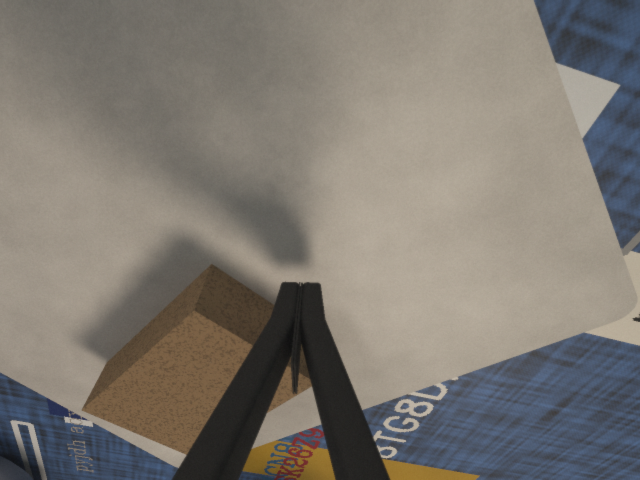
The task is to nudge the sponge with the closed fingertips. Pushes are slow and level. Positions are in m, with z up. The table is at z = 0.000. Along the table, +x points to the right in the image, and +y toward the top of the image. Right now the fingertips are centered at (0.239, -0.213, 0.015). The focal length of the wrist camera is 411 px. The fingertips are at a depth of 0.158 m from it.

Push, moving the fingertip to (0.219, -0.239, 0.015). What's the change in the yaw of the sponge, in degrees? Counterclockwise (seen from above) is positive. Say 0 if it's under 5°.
0

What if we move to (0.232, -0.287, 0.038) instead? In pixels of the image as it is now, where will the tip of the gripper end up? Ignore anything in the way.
(287, 452)

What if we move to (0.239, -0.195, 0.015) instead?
(300, 261)

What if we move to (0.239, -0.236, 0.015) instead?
(302, 336)
